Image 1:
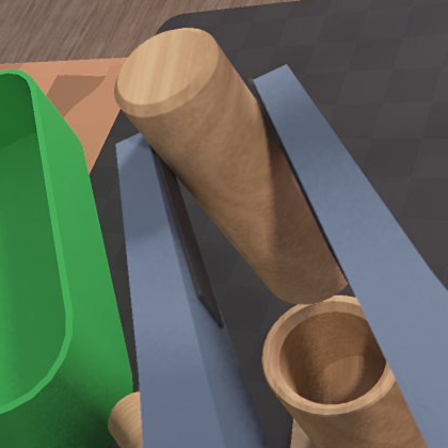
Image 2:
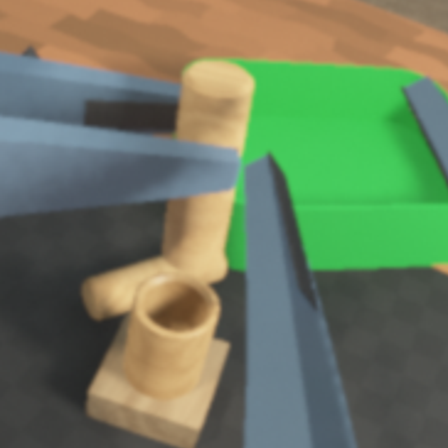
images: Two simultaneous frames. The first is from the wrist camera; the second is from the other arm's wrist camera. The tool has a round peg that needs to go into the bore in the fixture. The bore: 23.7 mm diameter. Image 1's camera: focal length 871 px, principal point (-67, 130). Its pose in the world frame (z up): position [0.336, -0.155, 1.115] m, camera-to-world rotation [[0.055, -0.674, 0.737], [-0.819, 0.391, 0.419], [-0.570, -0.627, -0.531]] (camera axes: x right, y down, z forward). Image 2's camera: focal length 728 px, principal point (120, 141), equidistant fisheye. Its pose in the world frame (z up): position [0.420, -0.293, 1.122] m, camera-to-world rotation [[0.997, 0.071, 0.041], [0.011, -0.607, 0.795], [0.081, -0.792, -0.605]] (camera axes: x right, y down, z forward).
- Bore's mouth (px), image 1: (328, 352)
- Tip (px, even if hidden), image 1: (311, 266)
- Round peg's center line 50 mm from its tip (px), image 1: (204, 124)
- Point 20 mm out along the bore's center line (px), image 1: (298, 307)
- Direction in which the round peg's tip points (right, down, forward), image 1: [0.61, 0.59, 0.53]
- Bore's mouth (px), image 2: (176, 302)
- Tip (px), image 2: (191, 256)
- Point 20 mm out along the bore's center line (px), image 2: (184, 264)
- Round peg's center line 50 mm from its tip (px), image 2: (211, 125)
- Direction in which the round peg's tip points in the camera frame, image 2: [-0.05, 0.82, 0.57]
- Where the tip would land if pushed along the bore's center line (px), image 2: (177, 317)
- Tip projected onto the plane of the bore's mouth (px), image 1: (358, 343)

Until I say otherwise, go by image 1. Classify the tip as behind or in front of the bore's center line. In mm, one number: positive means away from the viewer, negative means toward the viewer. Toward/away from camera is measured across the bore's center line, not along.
-1.2

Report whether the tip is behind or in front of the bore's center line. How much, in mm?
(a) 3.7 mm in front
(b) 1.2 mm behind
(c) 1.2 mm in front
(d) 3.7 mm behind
c

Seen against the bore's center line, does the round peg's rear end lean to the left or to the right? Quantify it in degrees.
Left, 3°

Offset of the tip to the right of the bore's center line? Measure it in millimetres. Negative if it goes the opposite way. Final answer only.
6.8

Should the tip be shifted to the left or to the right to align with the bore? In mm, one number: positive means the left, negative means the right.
6.8

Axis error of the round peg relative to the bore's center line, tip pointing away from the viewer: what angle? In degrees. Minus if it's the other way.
1

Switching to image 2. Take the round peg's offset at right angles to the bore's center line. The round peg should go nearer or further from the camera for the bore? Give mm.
Further, 6.7 mm.

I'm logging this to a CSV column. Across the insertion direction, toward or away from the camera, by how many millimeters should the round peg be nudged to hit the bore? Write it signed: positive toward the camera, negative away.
-6.7
